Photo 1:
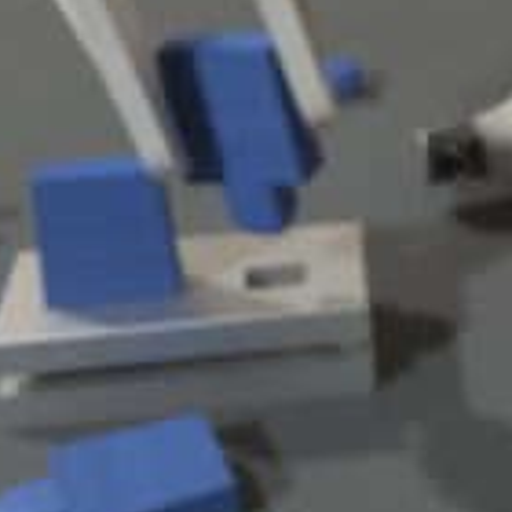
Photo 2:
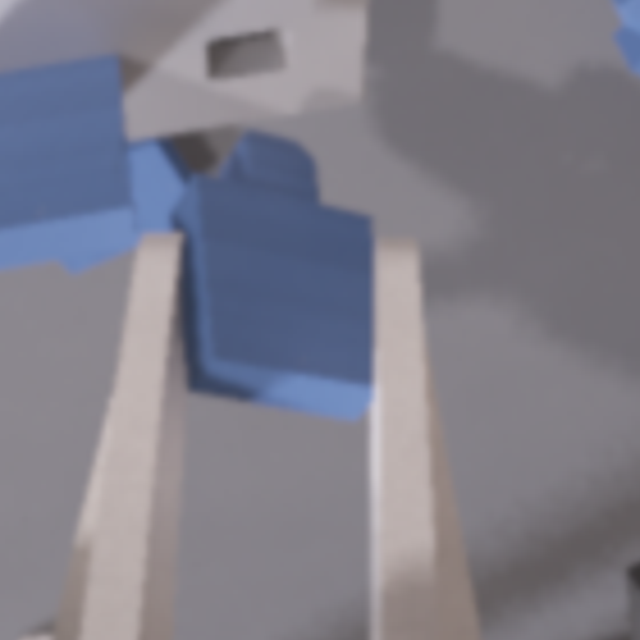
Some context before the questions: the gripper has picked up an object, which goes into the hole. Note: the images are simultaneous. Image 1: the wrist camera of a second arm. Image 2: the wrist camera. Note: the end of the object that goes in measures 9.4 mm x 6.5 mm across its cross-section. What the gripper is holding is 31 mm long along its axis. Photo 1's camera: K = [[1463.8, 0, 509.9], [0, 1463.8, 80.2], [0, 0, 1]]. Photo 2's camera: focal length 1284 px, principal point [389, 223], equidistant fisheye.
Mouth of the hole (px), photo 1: [276, 276]
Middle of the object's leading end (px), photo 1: [268, 227]
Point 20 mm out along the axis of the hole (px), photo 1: [263, 160]
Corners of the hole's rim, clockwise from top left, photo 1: [245, 268], [307, 262], [307, 284], [244, 290]
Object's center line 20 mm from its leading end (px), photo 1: [237, 108]
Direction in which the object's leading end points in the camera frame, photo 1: [0.16, 0.90, 0.40]
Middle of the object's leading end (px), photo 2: [266, 147]
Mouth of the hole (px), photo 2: [247, 55]
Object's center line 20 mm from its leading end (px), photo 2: [279, 299]
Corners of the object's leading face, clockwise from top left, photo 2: [247, 127], [301, 141], [283, 166], [230, 152]
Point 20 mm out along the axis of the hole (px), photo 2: [284, 191]
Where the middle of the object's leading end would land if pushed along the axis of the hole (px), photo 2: [248, 78]
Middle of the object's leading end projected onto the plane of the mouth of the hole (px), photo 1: [275, 288]
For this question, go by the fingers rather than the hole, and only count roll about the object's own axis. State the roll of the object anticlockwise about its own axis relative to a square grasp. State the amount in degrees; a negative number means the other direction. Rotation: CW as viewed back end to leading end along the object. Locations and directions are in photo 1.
-27
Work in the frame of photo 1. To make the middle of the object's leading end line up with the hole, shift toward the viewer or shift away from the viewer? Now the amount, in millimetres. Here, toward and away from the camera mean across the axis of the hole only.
3.7 mm away
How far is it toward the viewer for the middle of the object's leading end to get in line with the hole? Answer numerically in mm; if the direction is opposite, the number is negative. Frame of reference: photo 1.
-3.7
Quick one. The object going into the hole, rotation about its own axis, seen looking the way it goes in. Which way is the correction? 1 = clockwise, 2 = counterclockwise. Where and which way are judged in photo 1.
2
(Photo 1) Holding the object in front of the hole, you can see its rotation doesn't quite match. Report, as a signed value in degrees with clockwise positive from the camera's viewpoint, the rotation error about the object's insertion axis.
+26 degrees
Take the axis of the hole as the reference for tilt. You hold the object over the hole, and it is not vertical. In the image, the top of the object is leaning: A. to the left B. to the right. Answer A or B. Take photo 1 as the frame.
A
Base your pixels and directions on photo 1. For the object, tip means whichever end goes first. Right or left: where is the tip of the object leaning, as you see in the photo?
right
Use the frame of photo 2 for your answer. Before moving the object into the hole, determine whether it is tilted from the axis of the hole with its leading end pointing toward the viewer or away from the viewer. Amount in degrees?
1° away
